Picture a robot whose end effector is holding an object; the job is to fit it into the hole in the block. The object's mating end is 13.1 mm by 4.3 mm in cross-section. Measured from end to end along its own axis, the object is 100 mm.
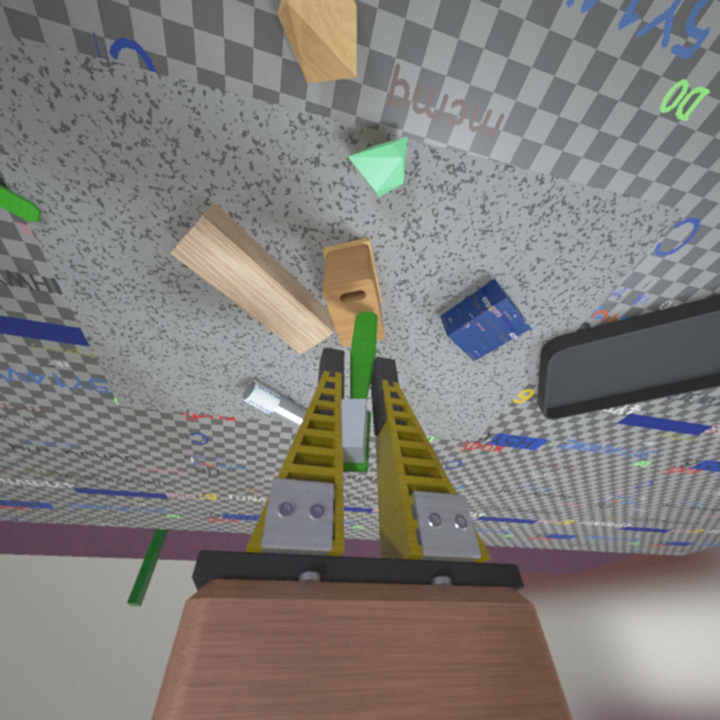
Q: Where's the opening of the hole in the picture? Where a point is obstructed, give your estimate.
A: [352, 296]

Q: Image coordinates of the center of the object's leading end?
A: [366, 313]

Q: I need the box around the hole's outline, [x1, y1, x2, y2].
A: [339, 290, 366, 302]

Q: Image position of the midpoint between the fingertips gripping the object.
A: [357, 361]

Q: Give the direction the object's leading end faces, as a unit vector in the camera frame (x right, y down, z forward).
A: [0.08, -0.64, 0.76]

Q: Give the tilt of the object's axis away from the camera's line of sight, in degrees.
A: 32°

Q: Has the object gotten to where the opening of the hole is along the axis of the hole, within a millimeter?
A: Yes

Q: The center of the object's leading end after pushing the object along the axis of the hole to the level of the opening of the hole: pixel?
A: [366, 312]

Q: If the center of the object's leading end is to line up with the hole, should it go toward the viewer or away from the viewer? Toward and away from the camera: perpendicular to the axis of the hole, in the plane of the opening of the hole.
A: Toward

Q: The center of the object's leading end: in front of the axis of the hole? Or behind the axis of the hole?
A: Behind

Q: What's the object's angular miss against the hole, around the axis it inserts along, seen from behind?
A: 8 degrees clockwise

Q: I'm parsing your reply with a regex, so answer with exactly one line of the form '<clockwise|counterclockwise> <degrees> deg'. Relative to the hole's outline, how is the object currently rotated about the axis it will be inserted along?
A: clockwise 8 deg

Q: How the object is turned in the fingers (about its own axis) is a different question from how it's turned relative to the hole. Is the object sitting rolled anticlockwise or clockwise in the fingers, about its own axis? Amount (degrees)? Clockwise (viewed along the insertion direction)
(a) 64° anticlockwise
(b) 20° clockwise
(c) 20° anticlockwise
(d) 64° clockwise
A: c

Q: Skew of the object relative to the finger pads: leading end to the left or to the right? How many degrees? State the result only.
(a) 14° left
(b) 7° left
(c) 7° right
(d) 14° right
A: c

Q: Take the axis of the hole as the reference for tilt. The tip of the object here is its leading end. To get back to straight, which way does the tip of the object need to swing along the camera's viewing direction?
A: Toward the camera

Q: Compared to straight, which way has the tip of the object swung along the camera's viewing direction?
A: Away from the camera

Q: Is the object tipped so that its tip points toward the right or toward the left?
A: Its tip points toward the right.

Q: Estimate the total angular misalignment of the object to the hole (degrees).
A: 7°
